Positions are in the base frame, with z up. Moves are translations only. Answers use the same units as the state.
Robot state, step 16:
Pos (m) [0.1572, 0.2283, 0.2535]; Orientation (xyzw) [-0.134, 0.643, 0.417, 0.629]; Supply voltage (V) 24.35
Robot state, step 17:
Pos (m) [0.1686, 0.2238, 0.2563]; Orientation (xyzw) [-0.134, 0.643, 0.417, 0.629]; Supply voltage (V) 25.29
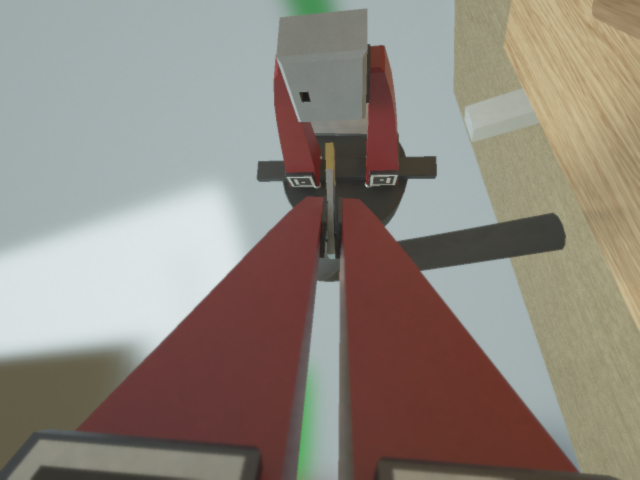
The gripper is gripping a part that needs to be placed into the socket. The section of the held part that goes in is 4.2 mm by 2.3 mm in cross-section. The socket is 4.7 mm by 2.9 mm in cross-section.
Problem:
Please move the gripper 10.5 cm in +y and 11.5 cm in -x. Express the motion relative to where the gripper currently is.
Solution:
[-0.1150, 0.1050, 0.0000]
